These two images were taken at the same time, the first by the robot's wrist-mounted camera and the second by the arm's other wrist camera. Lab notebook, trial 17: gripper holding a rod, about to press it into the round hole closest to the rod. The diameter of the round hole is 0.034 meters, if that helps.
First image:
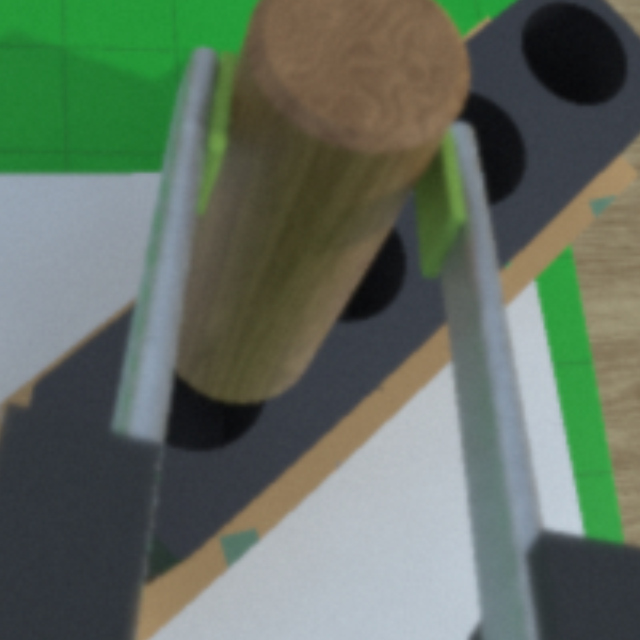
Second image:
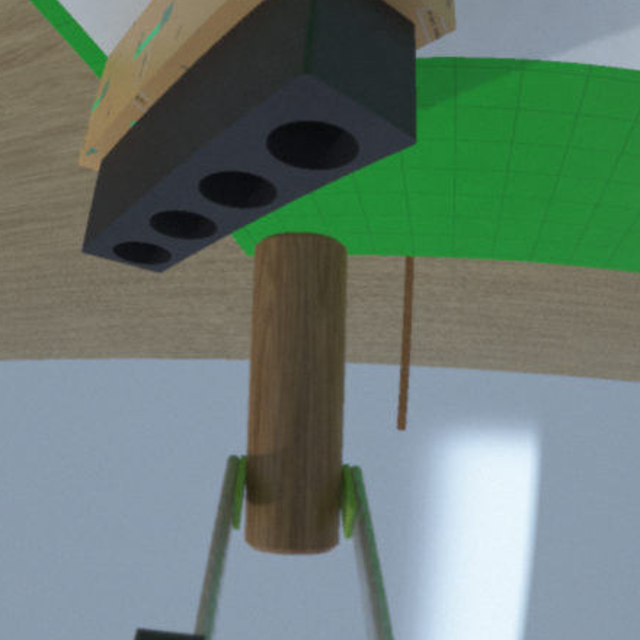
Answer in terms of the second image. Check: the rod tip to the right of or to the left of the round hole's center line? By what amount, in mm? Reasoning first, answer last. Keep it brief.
Tip at [301, 245], round hole at [312, 146]
Gap along the axis ≈ 41.1 mm
Pushed straight in, it lands at [310, 145]
Its miss has a component of 2.2 px left
Scale that way ≈ 2.76 px/mm
Offset = 2.2 / 2.76 = 0.8 mm
Answer: Left, 0.8 mm
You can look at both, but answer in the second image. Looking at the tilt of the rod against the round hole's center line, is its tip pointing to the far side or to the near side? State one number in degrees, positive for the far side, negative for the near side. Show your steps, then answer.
If it were straight, the rod would be seen about 66° from end-on
It's seen about 71° from end-on
Its tail end leans 71 - 66 = 5° to the far side, so its tip points to the near side
Answer: -5
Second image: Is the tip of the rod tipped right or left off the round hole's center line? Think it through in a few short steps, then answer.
Tip at [301, 245]
50 mm back along its center line: [296, 390]
If it were straight, that would be at [288, 388]
The difference has a component of 8.5 px right
At about 3.09 px/mm, that's 8.5 / 3.09 = 2.8 mm
Its tail end leans asin(2.8 / 50) = 3° that way, so its tip points left
Answer: Left
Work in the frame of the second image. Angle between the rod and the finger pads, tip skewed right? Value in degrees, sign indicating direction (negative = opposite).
-3
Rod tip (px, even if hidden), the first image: [235, 332]
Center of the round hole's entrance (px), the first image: [195, 379]
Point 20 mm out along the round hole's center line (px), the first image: [212, 356]
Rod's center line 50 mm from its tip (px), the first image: [286, 219]
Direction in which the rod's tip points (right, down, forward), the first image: [-0.23, 0.55, 0.80]
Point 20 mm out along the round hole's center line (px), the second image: [308, 192]
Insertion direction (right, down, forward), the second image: [0.08, -0.99, 0.06]
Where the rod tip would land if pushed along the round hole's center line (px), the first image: [198, 382]
